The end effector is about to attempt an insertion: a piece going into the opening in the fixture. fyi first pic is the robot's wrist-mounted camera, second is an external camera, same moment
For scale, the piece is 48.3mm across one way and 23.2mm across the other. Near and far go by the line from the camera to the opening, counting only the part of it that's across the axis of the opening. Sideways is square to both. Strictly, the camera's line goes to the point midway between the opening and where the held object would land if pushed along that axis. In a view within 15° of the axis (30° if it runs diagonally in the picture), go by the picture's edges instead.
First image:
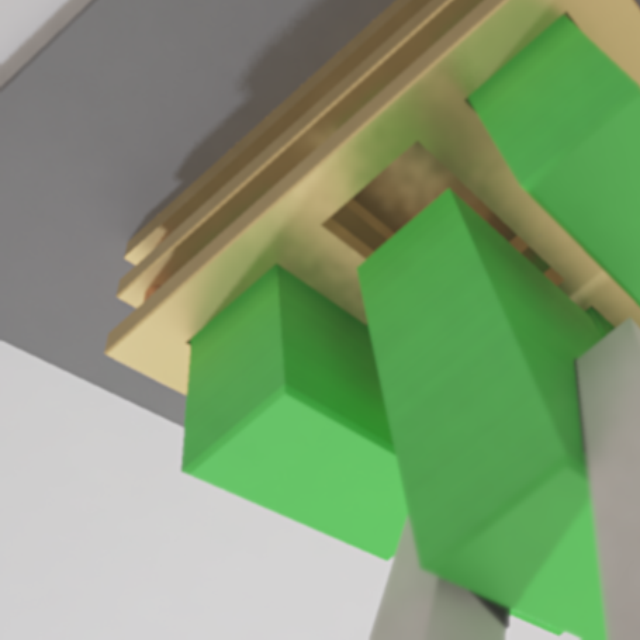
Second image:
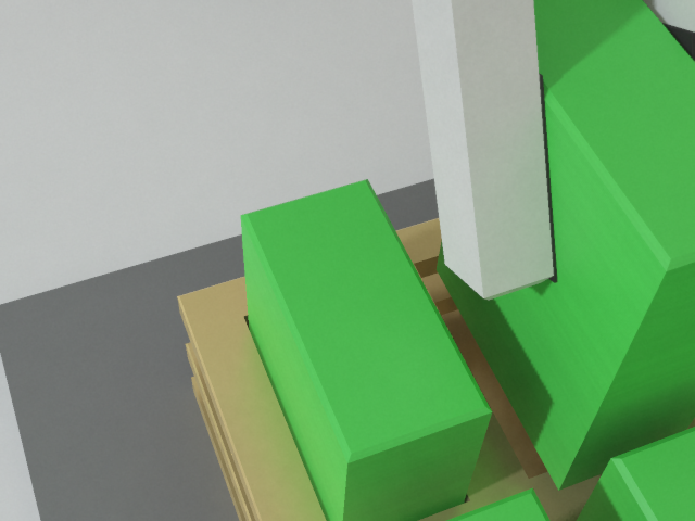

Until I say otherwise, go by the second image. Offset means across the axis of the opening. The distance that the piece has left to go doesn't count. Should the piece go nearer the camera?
No
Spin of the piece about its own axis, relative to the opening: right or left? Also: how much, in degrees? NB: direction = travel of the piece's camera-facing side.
0 degrees
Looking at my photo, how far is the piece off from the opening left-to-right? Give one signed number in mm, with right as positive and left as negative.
+4.8 mm
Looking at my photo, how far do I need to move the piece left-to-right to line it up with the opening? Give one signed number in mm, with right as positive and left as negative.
-4.8 mm
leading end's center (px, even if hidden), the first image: x=481, y=291
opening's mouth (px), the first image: x=453, y=254
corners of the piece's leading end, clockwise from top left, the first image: x=362, y=264, x=447, y=191, x=583, y=314, x=510, y=373
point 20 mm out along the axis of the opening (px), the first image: x=477, y=315
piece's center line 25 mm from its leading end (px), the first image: x=516, y=375
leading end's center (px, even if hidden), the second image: x=549, y=355
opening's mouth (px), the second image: x=525, y=344
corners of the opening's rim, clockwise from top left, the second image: x=413, y=263, x=522, y=229, x=648, y=433, x=528, y=478
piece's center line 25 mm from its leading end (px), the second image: x=578, y=276
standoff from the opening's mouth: 6.8 mm
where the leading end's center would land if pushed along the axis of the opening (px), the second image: x=542, y=373
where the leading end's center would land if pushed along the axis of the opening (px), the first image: x=473, y=272
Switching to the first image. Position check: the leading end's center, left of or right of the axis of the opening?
right
